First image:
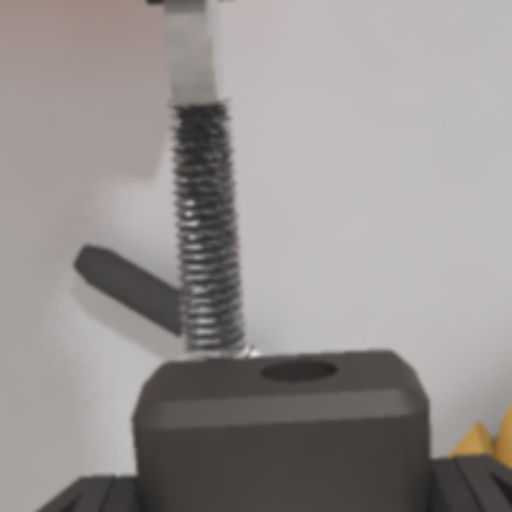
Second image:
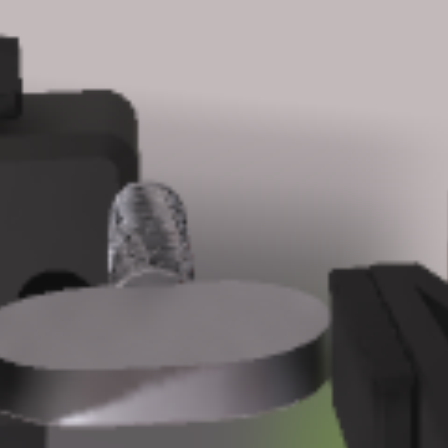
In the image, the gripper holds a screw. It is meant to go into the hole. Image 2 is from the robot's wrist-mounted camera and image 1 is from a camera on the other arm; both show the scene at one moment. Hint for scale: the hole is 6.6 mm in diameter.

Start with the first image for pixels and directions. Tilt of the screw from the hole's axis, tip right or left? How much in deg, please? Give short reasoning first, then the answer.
Tip at x=215, y=350
30 mm back along its center line: x=195, y=16
If it were straight, that would be at x=195, y=16
The difference has a component of 0.0 px left
At about 11.54 px/mm, that's 0.0 / 11.54 = 0.0 mm
Its rear end leans asin(0.0 / 30) = 0° that way
=> 0 degrees
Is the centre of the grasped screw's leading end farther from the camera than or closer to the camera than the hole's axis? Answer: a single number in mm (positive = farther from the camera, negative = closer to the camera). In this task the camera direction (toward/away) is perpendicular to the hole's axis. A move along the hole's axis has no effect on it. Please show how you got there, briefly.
The first image: tip at x=215, y=350, hole at x=298, y=370
The second image: tip at x=147, y=216, hole at x=57, y=309
Let g be the gap along the axis, d the offset away from the first image's camera, and s the offset to the right in the first image
s ≈ -7.2 mm
In the first image it looks 2.2 mm out along the axis: 0.96 g + 0.28 d + 0.01 s = 2.2
In the second image it looks 6.1 mm across the axis (right is positive): 0.98 d + 0.2 s = 6.1
Solving: g = 0.1 mm, d = 7.7 mm
=> +7.7
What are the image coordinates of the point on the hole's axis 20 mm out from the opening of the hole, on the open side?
x=287, y=133
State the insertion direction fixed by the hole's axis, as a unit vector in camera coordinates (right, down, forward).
[0.05, 0.96, 0.26]
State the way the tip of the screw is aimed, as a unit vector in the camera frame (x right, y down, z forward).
[0.05, 0.96, 0.26]
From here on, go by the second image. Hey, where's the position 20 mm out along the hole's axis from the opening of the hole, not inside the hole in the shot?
x=46, y=405
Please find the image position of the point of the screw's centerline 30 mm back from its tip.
x=154, y=351
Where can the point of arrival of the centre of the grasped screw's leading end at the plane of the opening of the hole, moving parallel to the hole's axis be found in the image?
x=147, y=215
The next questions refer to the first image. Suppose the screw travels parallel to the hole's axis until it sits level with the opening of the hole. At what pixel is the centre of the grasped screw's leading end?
x=215, y=352
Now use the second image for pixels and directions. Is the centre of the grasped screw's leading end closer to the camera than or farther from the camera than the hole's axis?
closer
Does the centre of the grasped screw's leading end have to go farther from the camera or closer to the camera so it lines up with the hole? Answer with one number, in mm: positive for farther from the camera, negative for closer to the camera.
+8.0
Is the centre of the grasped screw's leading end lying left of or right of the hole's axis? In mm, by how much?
right, 6.8 mm
